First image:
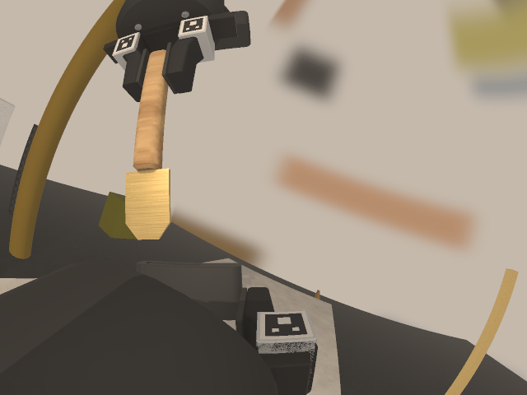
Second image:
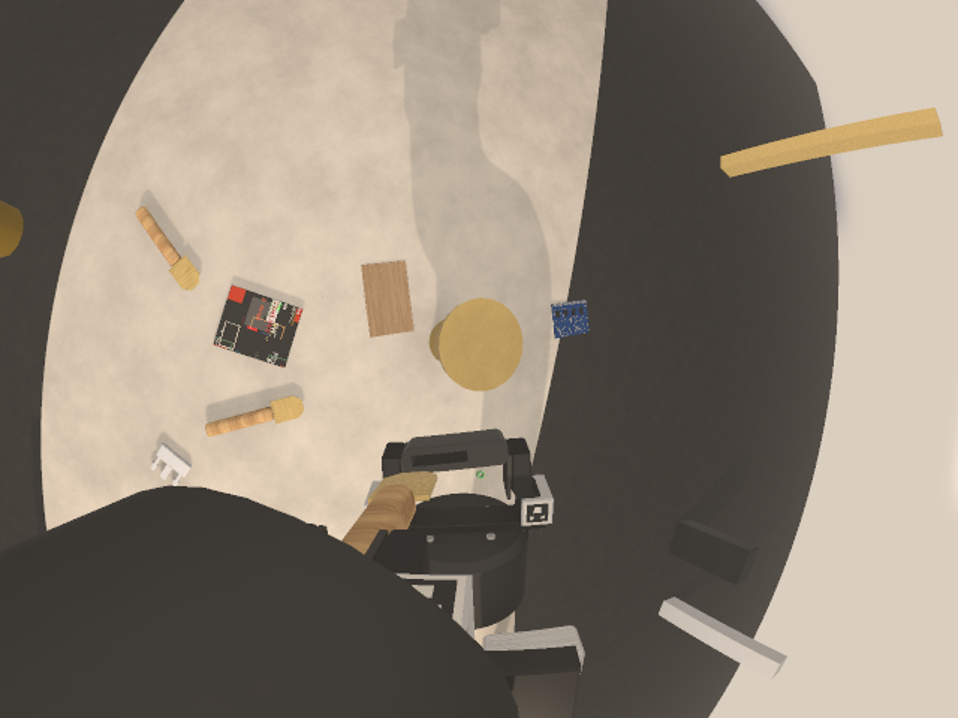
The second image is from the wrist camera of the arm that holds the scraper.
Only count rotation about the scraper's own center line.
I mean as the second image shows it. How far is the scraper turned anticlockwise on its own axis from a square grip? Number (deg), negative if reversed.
6
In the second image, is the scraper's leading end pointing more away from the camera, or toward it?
away
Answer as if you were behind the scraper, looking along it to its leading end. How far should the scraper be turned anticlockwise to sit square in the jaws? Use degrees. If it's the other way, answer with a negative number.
-6
